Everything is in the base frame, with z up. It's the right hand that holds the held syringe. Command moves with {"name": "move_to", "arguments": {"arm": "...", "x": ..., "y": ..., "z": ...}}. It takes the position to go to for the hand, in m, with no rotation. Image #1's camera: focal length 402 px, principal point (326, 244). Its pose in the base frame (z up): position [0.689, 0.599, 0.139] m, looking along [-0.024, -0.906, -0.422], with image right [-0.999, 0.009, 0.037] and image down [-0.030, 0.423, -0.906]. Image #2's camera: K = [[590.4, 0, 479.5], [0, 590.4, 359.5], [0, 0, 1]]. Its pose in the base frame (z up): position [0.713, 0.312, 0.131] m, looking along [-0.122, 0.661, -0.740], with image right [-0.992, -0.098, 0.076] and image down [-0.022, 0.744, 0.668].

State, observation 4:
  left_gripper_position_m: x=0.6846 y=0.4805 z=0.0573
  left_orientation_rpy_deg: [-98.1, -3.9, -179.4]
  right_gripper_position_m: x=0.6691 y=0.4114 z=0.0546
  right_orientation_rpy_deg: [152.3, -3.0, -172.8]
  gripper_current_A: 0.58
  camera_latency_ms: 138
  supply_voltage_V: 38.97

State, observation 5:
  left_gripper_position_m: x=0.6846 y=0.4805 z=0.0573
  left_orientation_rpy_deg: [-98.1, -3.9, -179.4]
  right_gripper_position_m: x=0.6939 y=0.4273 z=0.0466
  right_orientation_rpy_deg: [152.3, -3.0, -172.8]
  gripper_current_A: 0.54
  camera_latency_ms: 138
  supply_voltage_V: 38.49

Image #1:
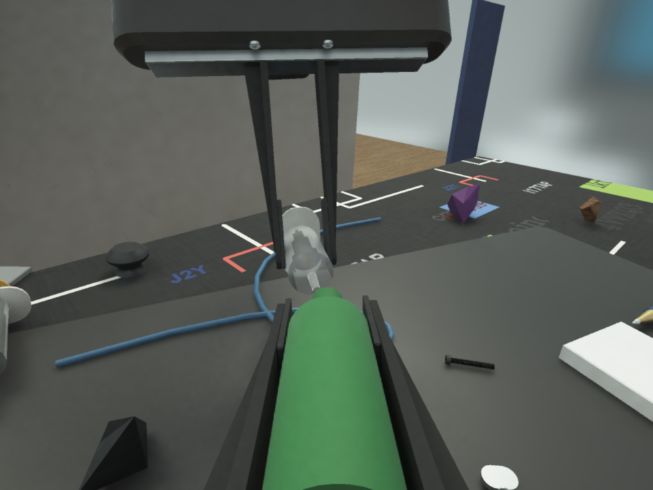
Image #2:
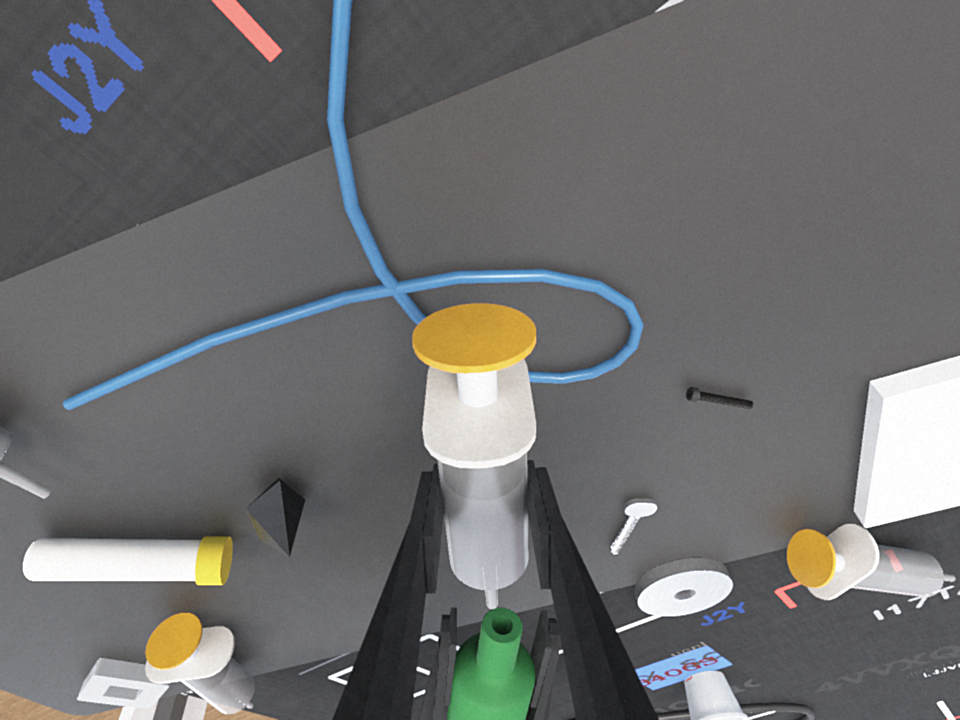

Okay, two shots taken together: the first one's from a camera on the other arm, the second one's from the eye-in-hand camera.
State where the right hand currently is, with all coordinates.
x=0.6939 y=0.4273 z=0.0466
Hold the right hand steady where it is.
{"name": "move_to", "arguments": {"arm": "right", "x": 0.6939, "y": 0.4273, "z": 0.0466}}
